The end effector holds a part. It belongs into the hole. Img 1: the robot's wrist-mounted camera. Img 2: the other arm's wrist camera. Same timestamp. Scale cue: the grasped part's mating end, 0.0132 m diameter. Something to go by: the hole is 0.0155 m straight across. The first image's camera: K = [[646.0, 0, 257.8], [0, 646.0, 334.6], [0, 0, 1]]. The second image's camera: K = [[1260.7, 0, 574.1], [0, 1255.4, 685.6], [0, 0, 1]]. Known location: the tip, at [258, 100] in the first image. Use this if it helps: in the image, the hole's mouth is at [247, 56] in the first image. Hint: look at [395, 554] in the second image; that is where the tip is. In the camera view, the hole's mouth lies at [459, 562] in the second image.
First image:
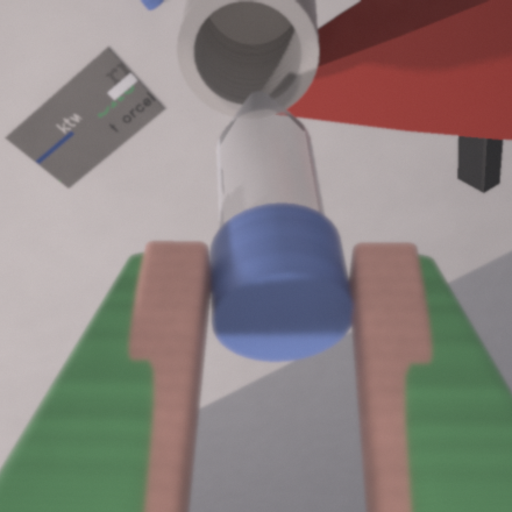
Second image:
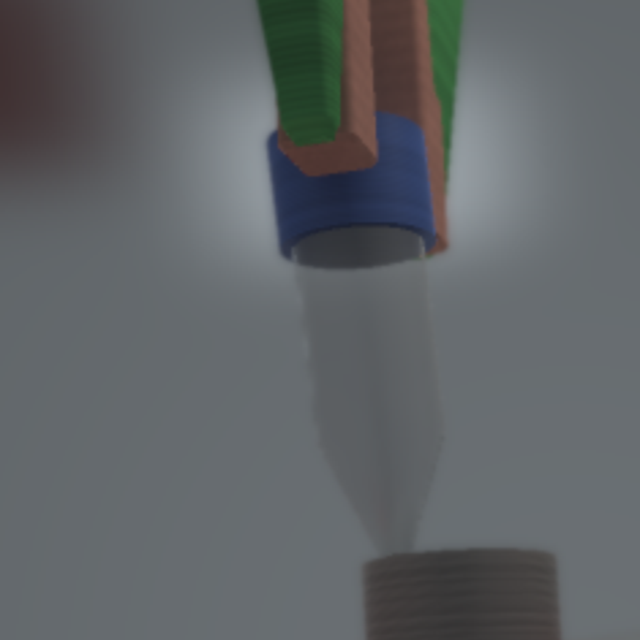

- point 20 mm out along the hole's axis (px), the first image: [241, 139]
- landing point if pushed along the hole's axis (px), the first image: [259, 96]
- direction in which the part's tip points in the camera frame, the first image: [-0.07, -0.80, 0.59]
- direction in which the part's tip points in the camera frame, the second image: [0.11, 0.99, 0.06]
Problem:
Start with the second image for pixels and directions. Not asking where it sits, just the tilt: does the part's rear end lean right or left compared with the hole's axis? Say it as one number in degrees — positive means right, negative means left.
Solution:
-3
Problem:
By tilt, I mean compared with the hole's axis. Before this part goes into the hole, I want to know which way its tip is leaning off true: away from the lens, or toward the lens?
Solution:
Away from the lens
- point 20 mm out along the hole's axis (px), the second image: [448, 370]
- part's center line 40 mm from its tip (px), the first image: [282, 308]
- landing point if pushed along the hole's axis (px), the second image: [396, 565]
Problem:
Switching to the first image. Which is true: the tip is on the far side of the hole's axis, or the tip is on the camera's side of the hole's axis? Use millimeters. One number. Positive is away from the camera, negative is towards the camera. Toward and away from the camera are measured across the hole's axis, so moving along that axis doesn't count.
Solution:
6
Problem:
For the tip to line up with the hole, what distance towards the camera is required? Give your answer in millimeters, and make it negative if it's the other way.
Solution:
6
